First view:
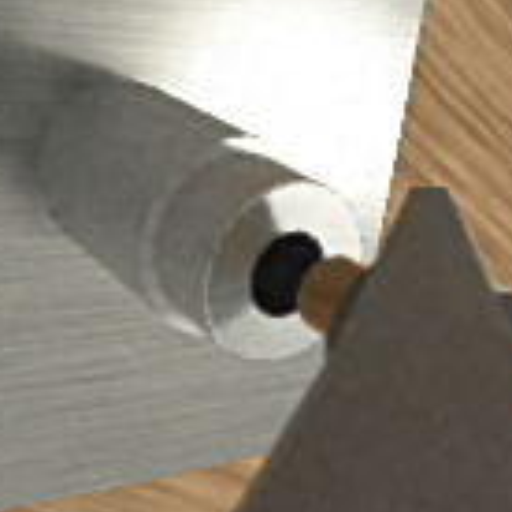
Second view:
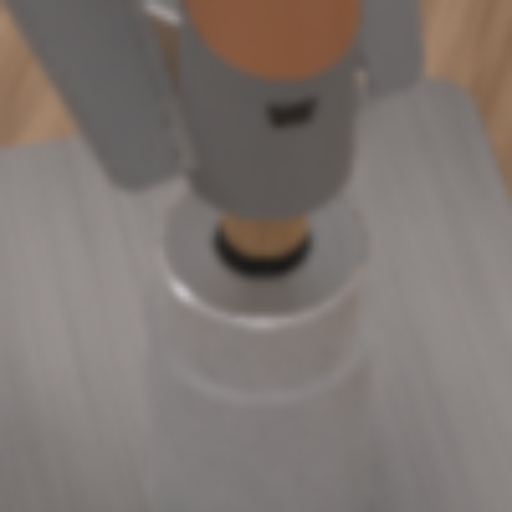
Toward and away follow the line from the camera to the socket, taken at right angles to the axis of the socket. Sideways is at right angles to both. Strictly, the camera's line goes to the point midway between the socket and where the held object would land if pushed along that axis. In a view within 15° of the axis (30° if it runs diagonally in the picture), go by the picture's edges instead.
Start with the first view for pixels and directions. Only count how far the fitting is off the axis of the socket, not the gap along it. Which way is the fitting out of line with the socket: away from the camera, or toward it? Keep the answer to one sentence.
It is out of line away from the camera.
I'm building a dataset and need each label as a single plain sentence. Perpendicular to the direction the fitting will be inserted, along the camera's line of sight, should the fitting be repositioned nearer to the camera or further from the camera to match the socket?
It should be repositioned nearer to the camera.
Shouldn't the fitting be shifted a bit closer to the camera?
Yes
